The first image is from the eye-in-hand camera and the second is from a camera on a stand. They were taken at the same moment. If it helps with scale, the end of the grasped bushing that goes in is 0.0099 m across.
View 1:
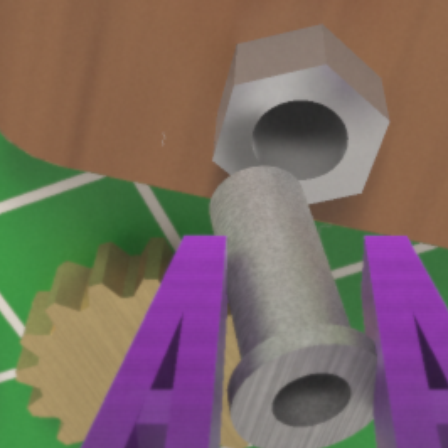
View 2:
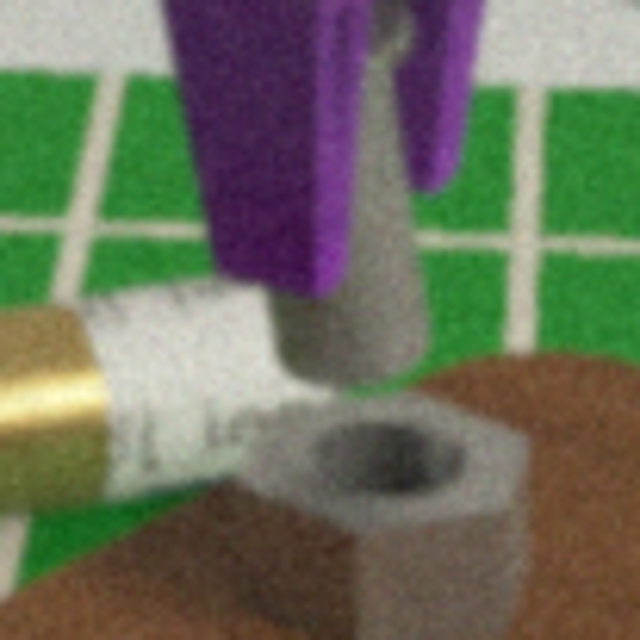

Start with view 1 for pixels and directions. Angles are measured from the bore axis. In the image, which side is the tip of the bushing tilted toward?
Left
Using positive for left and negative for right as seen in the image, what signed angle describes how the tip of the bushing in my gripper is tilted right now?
11°
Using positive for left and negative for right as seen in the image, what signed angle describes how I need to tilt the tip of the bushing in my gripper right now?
-11°
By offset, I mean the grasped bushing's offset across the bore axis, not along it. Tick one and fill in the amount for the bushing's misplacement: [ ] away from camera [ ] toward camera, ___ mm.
Away from camera, 4.3 mm
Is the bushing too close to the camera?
No.
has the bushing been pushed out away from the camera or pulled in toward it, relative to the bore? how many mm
pushed out away from the camera, 4.3 mm
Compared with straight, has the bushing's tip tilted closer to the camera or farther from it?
Closer to the camera.
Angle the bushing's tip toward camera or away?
away
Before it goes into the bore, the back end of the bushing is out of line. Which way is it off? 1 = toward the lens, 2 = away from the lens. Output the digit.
2
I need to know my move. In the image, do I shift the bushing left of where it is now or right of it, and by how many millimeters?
Right of it, 4.5 mm
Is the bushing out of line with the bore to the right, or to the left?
left
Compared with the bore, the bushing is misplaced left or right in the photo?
Left
